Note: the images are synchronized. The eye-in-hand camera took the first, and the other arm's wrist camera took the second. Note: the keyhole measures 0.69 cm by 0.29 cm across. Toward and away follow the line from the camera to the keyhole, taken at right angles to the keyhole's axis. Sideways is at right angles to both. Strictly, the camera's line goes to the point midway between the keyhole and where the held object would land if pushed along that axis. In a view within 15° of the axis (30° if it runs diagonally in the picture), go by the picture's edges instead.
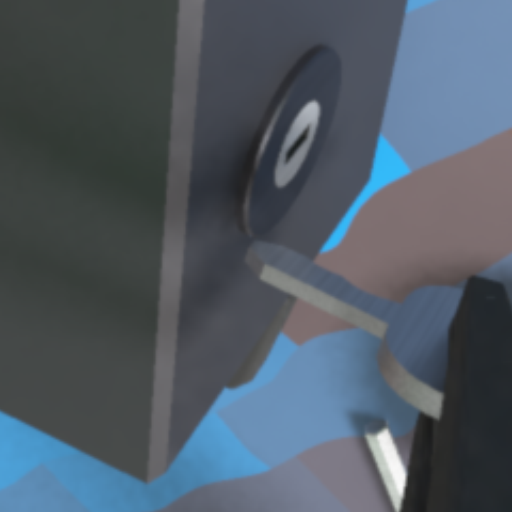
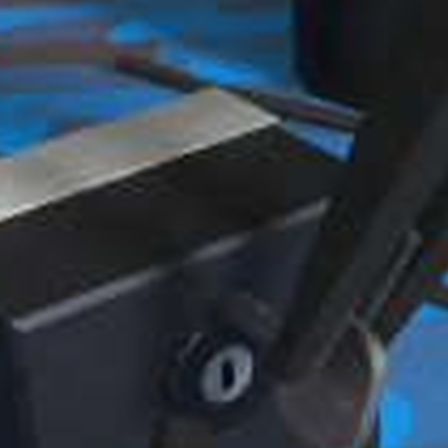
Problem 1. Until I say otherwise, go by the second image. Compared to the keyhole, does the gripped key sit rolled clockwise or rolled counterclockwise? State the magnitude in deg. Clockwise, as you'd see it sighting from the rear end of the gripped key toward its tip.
Hard to tell from this view: probably between 38° clockwise and 6° clockwise. A closer look or another angle would help.
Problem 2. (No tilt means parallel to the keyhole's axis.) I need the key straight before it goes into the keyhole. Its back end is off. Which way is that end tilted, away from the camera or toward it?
Toward the camera.
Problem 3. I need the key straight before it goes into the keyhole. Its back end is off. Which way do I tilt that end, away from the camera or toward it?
Away from the camera.
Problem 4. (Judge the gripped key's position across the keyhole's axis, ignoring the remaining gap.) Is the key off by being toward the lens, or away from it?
Toward the lens, 14.6 mm.
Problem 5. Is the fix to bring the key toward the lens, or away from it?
Away from the lens, 14.6 mm.
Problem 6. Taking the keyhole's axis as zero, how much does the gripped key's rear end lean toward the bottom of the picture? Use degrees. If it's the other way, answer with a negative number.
3
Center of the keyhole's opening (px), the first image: (297, 144)
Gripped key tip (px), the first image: (250, 250)
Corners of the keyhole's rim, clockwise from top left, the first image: (310, 121), (307, 137), (283, 167), (286, 151)
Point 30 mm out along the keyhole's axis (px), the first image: (508, 234)
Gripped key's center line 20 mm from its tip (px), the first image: (400, 323)
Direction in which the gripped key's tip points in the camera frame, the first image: [-0.90, -0.41, 0.13]
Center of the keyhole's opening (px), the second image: (227, 374)
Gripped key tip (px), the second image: (230, 300)
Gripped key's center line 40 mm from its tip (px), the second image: (360, 403)
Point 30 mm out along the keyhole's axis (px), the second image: (327, 446)
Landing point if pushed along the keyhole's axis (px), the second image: (219, 293)
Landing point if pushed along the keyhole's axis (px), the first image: (225, 239)
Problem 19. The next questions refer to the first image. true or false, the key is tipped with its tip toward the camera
true
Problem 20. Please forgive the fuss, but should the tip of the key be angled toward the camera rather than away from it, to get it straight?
No
